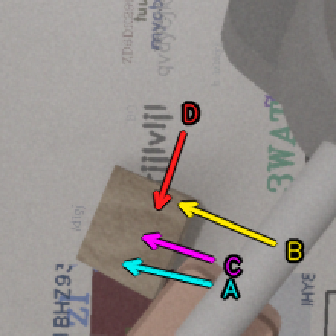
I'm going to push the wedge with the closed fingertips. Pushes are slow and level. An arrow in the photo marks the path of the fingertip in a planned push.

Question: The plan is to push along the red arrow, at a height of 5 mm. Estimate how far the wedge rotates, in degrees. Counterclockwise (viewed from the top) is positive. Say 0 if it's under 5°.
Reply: 0
